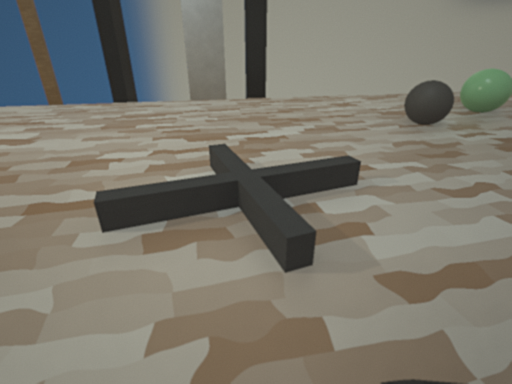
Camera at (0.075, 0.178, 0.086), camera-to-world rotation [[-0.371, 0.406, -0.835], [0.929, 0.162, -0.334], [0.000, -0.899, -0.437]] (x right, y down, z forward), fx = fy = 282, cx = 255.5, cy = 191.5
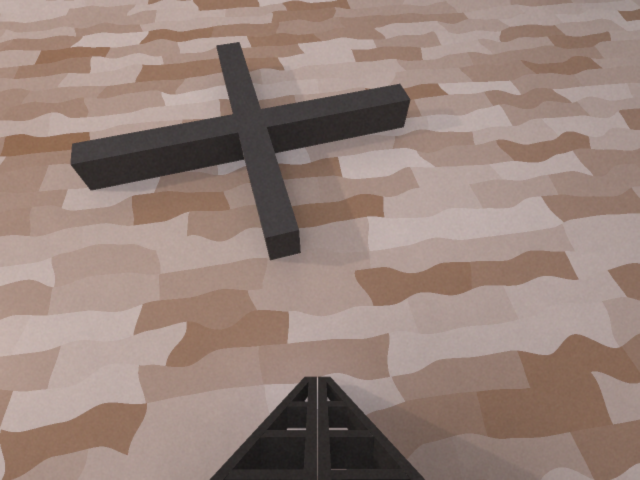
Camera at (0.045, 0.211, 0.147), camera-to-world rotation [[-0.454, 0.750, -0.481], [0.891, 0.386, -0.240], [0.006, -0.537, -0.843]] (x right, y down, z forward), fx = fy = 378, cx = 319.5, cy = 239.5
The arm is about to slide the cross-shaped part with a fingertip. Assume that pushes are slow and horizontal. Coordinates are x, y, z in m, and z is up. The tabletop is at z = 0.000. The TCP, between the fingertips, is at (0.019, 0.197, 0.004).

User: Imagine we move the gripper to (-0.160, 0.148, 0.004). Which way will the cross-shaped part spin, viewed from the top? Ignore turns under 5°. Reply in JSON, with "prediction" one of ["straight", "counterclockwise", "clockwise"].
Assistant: {"prediction": "counterclockwise"}

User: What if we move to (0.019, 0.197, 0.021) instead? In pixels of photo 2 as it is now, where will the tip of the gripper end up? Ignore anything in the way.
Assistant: (317, 371)
